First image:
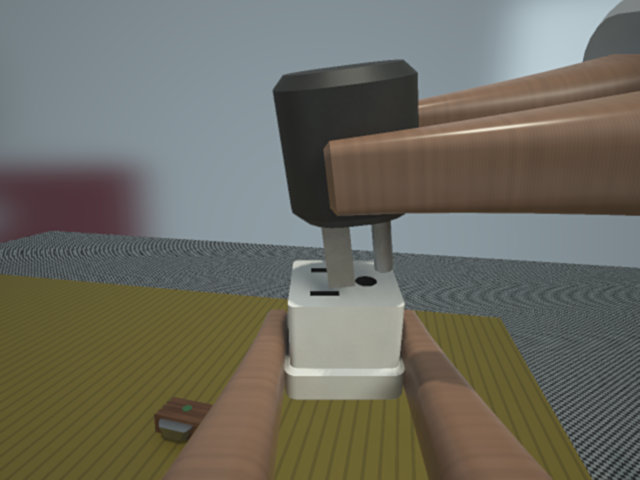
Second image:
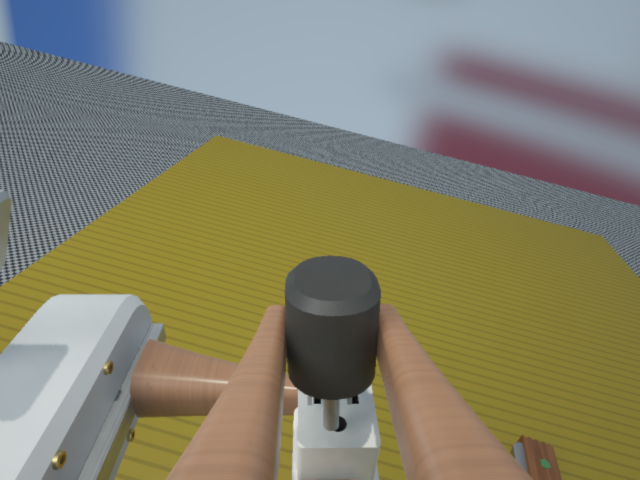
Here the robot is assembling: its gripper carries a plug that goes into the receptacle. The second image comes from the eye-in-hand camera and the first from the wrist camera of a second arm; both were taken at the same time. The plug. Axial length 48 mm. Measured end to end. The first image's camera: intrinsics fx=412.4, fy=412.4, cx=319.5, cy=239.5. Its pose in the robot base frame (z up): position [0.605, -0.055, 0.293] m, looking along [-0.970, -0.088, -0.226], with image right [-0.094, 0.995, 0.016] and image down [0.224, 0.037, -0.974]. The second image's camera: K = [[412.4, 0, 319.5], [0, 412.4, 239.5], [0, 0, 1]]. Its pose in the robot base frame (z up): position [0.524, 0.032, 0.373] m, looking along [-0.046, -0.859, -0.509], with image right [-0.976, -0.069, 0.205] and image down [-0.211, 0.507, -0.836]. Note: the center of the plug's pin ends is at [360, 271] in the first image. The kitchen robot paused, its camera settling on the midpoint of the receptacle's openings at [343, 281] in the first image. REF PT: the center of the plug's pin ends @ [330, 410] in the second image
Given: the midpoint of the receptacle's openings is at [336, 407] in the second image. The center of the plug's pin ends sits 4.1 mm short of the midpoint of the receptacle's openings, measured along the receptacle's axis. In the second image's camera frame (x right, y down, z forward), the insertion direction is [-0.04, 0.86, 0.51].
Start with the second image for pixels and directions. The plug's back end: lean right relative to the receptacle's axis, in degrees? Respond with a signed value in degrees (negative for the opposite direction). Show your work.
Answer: Tip at [330, 410]
30 mm back along its center line: [331, 332]
If it were straight, that would be at [335, 341]
The difference has a component of 4.8 px left
At about 3.54 px/mm, that's 4.8 / 3.54 = 1.4 mm
Its back end leans asin(1.4 / 30) = 3° that way, so its tip points right
Answer: -3

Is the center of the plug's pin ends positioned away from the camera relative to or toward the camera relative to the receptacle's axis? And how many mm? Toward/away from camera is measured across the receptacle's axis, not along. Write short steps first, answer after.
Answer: The second image: tip at [330, 410], receptacle at [336, 407]
The first image: tip at [360, 271], receptacle at [343, 281]
Let g be the gap along the axis, d the offset away from the second image's camera, and s the offset to the right in the second image
s ≈ -2.0 mm
In the second image it looks -1.1 mm out along the axis: 0.61 g + 0.79 d + 0.01 s = -1.1
In the first image it looks 2.5 mm out along the axis: 0.88 g + 0.03 d + 0.48 s = 2.5
Solving: g = 4.1 mm, d = -4.5 mm
Answer: toward, 4.5 mm

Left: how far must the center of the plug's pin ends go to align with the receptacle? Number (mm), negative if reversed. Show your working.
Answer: Tip at [330, 410], receptacle at [336, 407]
Gap along the axis ≈ 4.1 mm
Pushed straight in, it lands at [329, 418]
Its miss has a component of 6.3 px left
Scale that way ≈ 3.08 px/mm
Offset = 6.3 / 3.08 = 2.0 mm
Answer: -2.0

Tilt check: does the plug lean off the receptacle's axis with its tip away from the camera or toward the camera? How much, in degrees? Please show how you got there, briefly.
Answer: Tip at [330, 410]
30 mm back along its center line: [331, 332]
If it were straight, that would be at [335, 341]
The difference has a component of 8.6 px away from the camera
At about 2.51 px/mm, that's 8.6 / 2.51 = 3.4 mm
Its back end leans asin(3.4 / 30) = 7° that way, so its tip points toward the camera
Answer: toward, 7 degrees

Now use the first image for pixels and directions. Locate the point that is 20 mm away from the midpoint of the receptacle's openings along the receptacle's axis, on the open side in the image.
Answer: [345, 209]

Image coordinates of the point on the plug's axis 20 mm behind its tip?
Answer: [354, 197]

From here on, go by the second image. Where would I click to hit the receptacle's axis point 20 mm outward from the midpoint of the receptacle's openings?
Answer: [340, 365]

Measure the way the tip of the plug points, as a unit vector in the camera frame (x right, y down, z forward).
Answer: [0.00, 0.91, 0.40]

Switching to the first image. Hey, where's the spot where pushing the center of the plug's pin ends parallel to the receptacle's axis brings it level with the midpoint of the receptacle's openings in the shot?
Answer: [360, 285]
